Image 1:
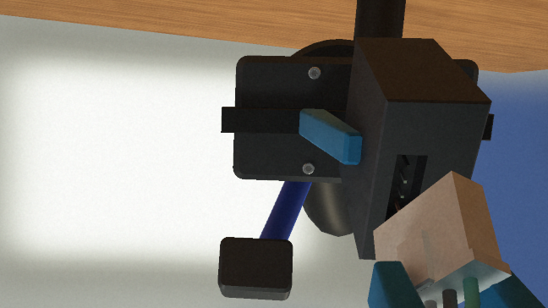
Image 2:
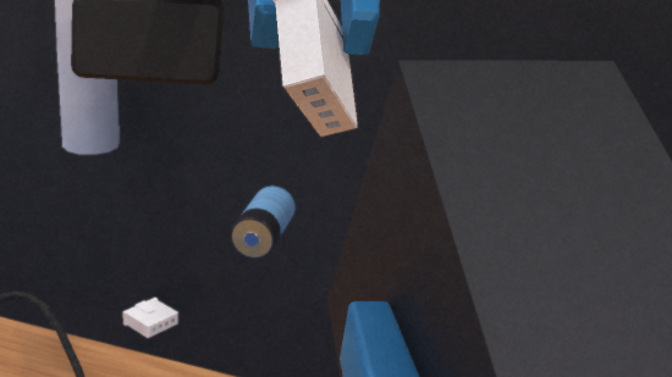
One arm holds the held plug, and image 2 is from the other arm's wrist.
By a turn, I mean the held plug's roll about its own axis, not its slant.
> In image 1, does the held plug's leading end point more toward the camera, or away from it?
Away
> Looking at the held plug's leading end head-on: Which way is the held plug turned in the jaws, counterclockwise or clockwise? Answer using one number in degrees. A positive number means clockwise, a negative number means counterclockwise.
-26.2
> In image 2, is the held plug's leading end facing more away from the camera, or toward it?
Toward
